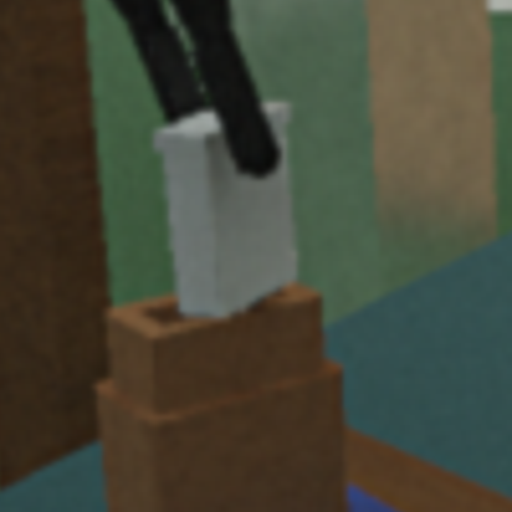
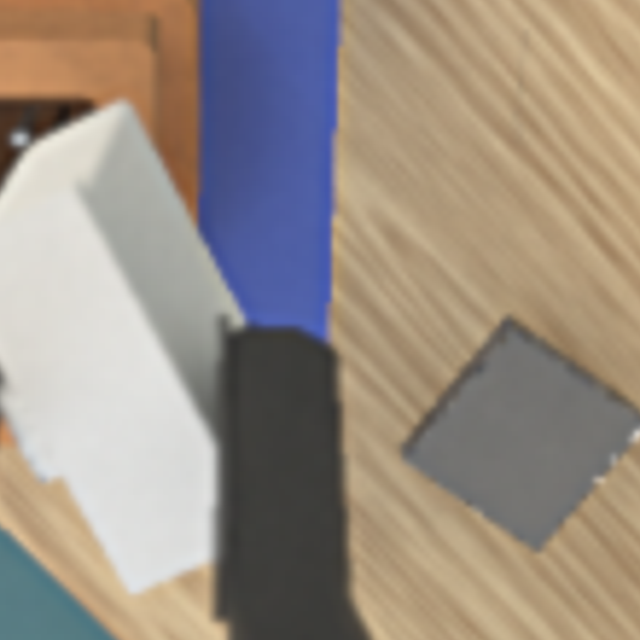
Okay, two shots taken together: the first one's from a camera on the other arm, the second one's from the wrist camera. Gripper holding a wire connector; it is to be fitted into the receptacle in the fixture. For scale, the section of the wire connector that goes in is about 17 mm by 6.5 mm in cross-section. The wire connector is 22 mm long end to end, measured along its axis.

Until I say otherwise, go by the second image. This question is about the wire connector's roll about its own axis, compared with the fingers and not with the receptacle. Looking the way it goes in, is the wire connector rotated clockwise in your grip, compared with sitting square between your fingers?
No
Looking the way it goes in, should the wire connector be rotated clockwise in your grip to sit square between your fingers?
Yes
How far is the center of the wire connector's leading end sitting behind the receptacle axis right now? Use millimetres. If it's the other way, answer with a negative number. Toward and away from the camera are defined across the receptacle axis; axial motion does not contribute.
-1.7
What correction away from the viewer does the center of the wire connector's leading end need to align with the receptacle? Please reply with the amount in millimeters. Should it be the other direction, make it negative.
1.7
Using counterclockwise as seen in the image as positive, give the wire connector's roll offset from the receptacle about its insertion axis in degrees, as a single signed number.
28
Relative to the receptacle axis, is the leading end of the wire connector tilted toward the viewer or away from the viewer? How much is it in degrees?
Toward, 1°
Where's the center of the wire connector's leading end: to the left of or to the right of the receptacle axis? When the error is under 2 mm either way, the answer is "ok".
Right
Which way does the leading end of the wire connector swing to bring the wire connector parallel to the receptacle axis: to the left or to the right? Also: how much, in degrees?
Left, 3°
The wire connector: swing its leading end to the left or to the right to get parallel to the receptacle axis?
Left
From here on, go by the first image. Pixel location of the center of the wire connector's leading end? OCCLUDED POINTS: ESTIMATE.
(240, 297)
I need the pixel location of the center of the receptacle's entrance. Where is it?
(214, 302)
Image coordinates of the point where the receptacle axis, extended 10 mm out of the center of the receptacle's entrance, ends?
(208, 225)
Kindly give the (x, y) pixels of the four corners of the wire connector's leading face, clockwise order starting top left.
(177, 315), (255, 276), (300, 279), (223, 319)
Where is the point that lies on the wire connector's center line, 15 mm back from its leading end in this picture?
(228, 176)
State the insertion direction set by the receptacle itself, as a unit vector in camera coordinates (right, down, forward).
[0.02, 0.96, 0.28]
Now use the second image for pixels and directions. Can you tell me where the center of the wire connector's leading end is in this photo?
(147, 258)
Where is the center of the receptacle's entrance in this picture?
(37, 250)
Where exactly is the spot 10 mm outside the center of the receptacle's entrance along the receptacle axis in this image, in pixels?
(20, 304)
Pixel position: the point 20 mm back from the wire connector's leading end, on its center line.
(108, 382)
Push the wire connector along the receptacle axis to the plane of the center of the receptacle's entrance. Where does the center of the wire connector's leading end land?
(149, 246)
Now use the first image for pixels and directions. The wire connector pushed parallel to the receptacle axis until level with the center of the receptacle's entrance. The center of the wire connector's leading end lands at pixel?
(241, 314)
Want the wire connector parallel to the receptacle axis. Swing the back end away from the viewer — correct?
No
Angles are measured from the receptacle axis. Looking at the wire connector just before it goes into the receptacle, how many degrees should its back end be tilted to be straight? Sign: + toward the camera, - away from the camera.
+3°
